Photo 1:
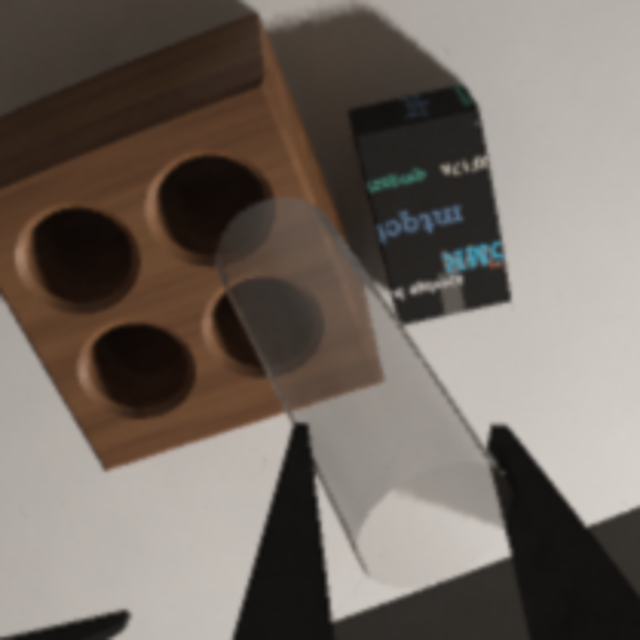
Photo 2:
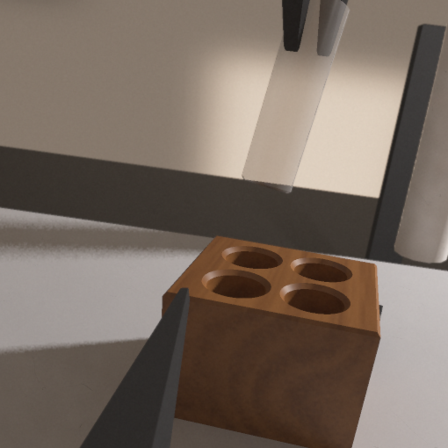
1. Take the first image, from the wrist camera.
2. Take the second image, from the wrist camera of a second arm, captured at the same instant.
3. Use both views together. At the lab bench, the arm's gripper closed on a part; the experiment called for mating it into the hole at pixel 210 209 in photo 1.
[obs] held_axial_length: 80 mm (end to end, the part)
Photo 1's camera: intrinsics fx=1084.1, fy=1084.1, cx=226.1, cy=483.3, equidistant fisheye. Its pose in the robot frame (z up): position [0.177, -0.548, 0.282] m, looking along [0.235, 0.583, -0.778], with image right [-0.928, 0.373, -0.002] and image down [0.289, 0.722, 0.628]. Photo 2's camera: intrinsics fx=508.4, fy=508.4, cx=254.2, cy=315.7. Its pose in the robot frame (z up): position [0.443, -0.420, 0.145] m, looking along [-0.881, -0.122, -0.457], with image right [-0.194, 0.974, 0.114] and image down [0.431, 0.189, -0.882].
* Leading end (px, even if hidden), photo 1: (274, 250)
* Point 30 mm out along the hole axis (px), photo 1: (208, 271)
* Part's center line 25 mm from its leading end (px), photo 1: (315, 317)
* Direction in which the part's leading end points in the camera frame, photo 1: [-0.25, -0.65, 0.71]
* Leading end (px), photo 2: (265, 186)
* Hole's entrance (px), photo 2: (252, 256)
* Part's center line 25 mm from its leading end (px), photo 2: (282, 132)
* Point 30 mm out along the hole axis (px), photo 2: (259, 194)
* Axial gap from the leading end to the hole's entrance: 30.8 mm
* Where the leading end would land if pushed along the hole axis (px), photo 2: (257, 247)
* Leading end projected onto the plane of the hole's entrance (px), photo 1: (269, 188)
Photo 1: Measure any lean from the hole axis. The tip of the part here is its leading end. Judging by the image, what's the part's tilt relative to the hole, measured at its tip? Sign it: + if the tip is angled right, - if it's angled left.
-15°
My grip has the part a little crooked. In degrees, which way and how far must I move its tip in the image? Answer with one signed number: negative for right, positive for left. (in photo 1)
-15°
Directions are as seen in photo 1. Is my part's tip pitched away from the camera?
No.
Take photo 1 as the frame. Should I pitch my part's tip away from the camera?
Yes.
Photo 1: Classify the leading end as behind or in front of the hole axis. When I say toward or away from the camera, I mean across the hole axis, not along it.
In front
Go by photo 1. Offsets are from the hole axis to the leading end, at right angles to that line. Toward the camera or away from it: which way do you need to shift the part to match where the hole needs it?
Away
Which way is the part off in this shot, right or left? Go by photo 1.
It's off to the right.
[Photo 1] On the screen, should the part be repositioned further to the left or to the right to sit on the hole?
It should be repositioned further to the left.
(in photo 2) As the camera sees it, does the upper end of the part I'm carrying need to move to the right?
No
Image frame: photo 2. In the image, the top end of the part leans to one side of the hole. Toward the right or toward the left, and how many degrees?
Toward the right, 10°
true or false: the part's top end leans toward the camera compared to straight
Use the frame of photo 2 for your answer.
false
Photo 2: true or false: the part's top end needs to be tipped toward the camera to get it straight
true
